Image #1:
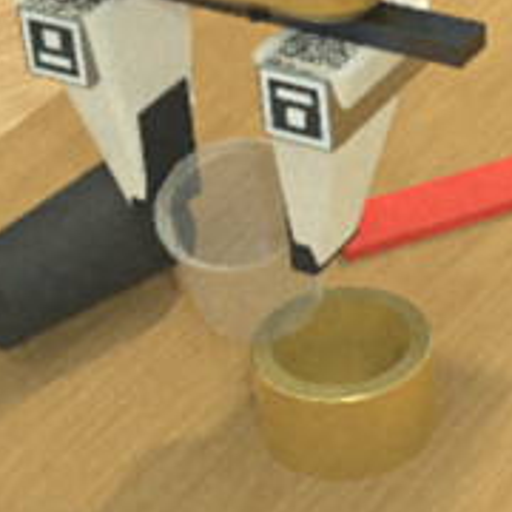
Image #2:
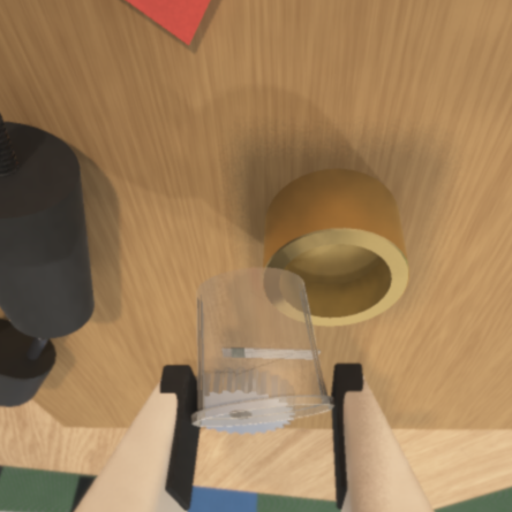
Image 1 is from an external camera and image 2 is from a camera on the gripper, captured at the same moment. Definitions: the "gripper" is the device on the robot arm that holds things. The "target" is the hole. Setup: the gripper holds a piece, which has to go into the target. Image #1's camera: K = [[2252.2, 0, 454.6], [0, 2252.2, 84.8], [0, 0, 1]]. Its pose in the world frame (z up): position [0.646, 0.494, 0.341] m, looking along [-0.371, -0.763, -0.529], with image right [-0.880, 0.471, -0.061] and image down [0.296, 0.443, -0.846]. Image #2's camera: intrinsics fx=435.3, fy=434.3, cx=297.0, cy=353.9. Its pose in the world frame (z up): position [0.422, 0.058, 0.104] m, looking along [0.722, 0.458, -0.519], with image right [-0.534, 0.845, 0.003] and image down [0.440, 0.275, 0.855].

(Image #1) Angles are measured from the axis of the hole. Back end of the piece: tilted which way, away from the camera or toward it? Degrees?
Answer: Toward the camera, 19°
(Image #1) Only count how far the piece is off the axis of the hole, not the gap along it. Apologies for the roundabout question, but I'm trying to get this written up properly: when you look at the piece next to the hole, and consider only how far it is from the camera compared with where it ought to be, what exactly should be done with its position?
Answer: Move it closer to the camera
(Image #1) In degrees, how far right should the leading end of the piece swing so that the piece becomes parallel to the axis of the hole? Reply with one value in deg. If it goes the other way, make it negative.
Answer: -5
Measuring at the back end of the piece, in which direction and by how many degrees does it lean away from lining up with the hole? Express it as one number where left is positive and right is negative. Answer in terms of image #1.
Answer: +5°
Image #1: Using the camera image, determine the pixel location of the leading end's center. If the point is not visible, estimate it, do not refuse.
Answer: (261, 289)
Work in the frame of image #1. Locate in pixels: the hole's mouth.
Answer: (341, 341)
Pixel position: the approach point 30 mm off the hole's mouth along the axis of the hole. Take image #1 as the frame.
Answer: (329, 233)
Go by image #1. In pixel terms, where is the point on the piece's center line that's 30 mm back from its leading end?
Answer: (239, 213)
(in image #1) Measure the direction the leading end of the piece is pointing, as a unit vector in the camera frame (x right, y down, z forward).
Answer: [0.10, 0.62, 0.78]
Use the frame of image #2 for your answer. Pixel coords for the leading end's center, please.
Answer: (250, 291)
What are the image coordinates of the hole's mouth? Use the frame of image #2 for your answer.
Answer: (335, 284)
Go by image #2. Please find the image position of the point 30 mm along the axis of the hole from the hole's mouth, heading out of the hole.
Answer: (340, 378)
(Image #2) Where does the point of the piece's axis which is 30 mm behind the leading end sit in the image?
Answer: (263, 400)
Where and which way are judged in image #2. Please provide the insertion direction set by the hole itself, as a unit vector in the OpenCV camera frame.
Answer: [0.00, -0.85, 0.52]
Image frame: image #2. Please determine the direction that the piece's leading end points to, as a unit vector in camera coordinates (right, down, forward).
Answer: [-0.13, -0.96, 0.23]
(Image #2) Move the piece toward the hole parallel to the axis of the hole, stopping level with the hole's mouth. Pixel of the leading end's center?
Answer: (251, 277)
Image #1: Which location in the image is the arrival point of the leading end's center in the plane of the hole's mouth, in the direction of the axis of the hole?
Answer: (263, 306)
